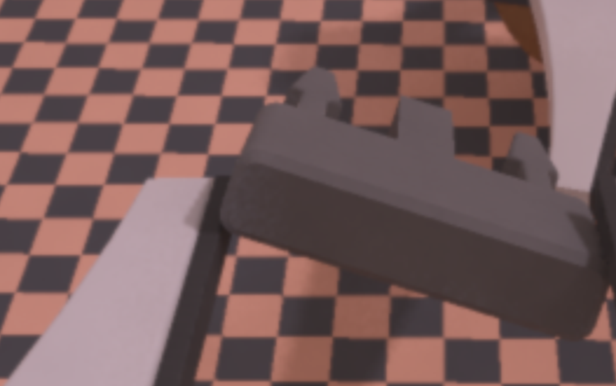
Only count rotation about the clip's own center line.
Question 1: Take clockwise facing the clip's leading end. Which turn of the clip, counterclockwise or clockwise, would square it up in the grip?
Clockwise
